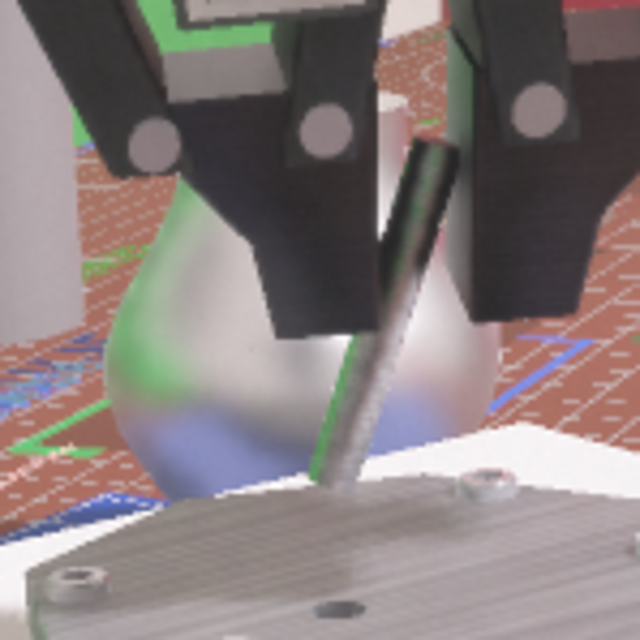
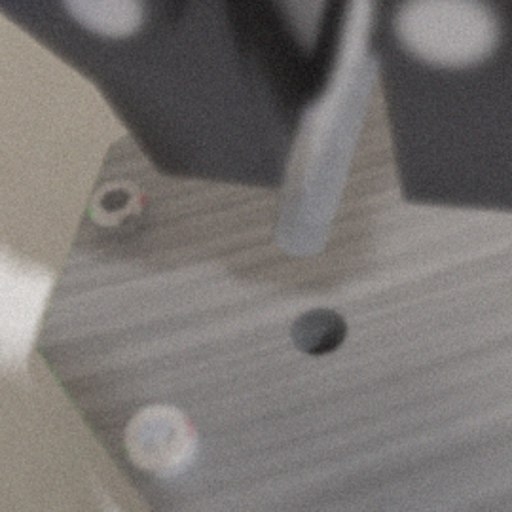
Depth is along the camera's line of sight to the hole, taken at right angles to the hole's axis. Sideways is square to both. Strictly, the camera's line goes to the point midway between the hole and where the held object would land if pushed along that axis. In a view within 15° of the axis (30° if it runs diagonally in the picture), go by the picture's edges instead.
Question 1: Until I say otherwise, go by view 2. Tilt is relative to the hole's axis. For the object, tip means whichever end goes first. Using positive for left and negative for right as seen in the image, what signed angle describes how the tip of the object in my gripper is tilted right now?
16°

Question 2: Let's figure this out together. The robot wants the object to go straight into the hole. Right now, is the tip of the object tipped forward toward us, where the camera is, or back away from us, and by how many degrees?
Back away from us, 10 degrees.

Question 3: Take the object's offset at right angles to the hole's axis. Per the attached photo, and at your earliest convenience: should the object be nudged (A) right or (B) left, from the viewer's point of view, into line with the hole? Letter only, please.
B

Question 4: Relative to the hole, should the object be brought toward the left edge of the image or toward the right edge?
It should be brought toward the left edge.

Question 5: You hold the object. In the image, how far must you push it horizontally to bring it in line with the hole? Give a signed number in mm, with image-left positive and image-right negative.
+0.8 mm

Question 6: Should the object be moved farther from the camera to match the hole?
No

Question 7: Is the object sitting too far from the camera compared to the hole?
Yes

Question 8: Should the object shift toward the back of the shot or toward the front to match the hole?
Toward the front
